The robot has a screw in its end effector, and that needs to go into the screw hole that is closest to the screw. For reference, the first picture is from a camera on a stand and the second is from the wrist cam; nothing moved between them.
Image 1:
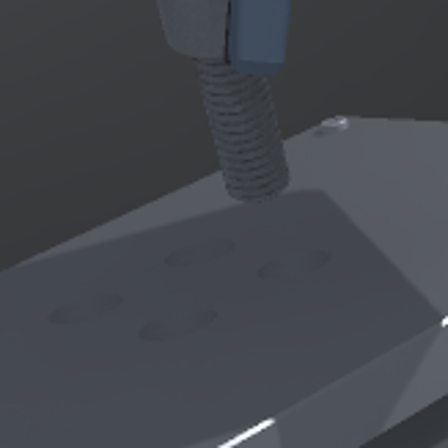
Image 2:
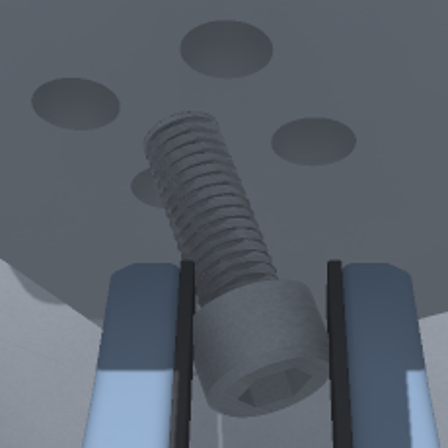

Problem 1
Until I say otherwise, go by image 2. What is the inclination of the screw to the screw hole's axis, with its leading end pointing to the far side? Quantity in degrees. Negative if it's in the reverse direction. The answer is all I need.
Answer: 0
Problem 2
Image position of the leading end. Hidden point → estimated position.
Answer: (179, 134)
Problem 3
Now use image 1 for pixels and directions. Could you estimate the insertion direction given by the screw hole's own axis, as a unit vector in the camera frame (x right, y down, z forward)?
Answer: [0.20, 0.85, 0.49]
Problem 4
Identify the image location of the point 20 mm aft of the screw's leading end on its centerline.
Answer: (222, 35)
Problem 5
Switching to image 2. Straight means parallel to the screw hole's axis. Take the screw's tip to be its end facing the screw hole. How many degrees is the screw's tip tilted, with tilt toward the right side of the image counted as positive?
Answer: -19°
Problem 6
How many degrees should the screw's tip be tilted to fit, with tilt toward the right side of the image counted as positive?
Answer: 19°
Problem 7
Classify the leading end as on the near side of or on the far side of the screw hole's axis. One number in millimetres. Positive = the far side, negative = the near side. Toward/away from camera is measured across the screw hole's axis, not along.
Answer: 1
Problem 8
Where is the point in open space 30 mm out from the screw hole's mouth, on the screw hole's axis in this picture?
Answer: (222, 316)
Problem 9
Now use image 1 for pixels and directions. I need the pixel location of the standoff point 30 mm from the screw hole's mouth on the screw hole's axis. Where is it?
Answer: (228, 13)
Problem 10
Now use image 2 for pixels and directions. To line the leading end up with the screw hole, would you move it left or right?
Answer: right
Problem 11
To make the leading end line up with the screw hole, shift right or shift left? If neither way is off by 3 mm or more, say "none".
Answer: right
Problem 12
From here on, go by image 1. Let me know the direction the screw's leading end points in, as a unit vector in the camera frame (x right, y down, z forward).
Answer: [0.12, 0.66, 0.74]
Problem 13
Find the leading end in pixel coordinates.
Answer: (258, 184)
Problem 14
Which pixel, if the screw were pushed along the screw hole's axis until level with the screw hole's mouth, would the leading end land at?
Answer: (278, 257)
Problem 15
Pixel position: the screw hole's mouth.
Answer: (294, 264)
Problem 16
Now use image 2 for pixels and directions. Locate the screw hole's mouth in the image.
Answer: (226, 50)
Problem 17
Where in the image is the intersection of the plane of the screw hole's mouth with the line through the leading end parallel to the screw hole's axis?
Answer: (182, 57)
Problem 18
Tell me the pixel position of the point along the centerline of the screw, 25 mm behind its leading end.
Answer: (262, 353)
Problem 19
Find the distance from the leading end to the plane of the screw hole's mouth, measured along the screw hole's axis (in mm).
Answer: 9 mm
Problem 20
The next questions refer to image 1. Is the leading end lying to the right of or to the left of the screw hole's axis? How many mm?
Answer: left, 2 mm
